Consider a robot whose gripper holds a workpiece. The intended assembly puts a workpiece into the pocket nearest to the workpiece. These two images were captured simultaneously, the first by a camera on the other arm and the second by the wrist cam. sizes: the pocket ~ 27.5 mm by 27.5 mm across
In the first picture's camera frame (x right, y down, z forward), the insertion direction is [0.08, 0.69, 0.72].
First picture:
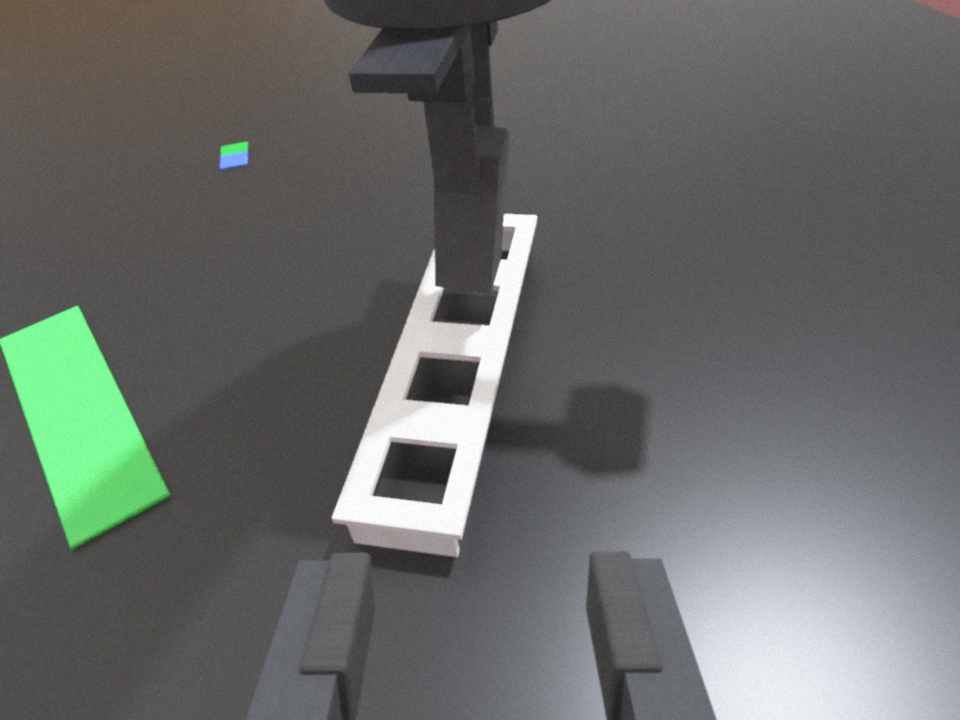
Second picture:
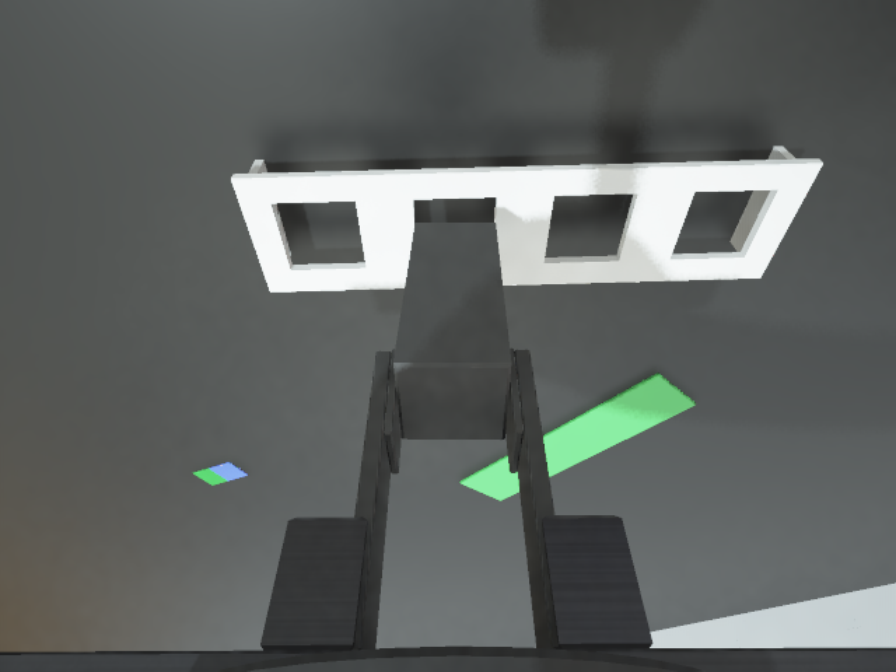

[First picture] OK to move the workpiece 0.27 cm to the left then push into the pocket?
No. Swing the workpiece's rear end 7° to the left, pivoting on its tip. Then make that move, and guide it straight in.
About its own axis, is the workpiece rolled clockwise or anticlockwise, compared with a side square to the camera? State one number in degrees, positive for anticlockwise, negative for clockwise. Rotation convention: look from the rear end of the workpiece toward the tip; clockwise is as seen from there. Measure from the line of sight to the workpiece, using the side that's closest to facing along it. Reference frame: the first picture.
-10
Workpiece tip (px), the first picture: [468, 274]
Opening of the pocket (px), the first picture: [465, 303]
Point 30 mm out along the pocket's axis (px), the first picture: [459, 250]
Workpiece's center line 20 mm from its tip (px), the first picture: [469, 236]
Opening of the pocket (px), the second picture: [455, 234]
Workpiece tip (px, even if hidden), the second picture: [455, 256]
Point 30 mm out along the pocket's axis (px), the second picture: [458, 290]
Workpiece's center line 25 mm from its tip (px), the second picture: [454, 302]
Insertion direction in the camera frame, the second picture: [-0.03, -0.72, 0.70]
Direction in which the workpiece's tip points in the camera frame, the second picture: [0.02, -0.63, 0.77]
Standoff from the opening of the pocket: 1.64 cm
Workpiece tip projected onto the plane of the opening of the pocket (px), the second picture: [453, 227]
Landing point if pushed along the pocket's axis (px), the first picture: [471, 302]
